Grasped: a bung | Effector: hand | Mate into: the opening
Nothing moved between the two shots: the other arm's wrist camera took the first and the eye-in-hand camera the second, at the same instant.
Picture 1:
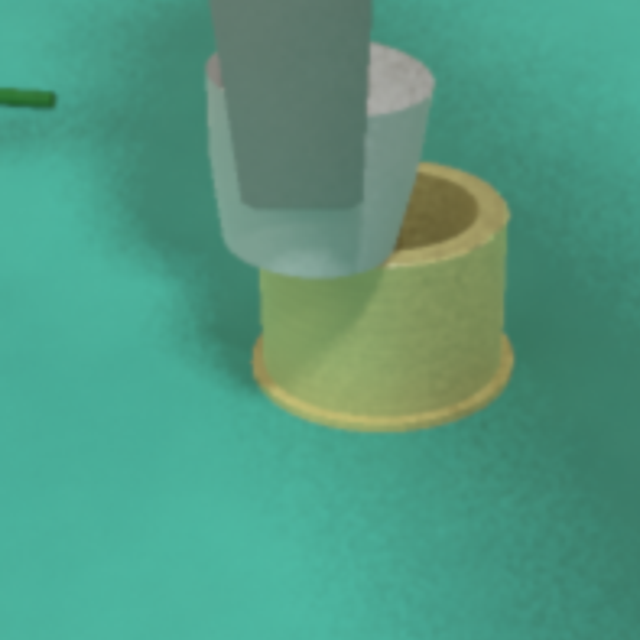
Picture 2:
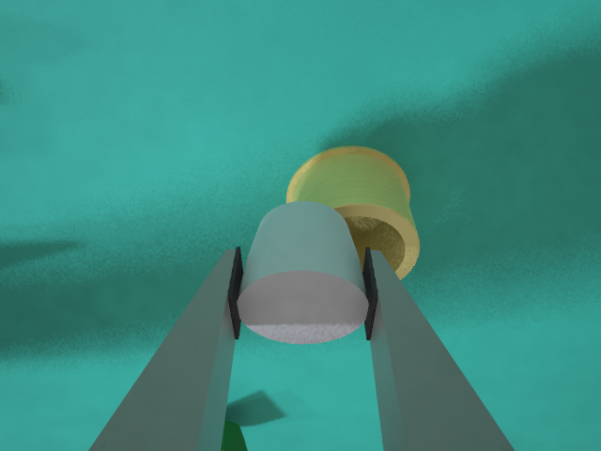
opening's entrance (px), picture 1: x=382, y=208
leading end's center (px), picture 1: x=308, y=237
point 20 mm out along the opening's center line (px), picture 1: x=381, y=92
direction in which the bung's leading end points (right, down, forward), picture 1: [-0.07, 0.84, 0.54]
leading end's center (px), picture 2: x=303, y=234
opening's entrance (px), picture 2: x=354, y=255
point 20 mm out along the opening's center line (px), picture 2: x=360, y=305
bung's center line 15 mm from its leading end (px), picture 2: x=303, y=274
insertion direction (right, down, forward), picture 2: [0.01, -0.65, 0.76]
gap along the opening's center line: 3 mm
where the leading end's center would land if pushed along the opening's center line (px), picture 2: x=303, y=228
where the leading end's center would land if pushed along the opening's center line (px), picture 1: x=309, y=252
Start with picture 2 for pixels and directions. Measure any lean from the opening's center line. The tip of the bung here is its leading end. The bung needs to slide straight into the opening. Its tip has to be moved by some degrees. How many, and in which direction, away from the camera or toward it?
5 degrees, away from the camera.
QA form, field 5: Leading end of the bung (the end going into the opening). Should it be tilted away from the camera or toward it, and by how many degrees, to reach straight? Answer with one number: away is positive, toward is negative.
5°
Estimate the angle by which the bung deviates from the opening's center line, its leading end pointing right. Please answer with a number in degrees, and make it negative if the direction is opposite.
1
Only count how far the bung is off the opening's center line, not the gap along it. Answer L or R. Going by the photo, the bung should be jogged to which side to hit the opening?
R
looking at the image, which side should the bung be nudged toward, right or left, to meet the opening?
right
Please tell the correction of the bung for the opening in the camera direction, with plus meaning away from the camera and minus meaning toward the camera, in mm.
+13 mm
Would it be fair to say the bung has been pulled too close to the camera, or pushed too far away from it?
pulled
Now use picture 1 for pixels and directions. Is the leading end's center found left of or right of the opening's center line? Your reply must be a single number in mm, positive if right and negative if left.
-12
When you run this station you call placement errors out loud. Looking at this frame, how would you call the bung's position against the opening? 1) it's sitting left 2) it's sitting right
1
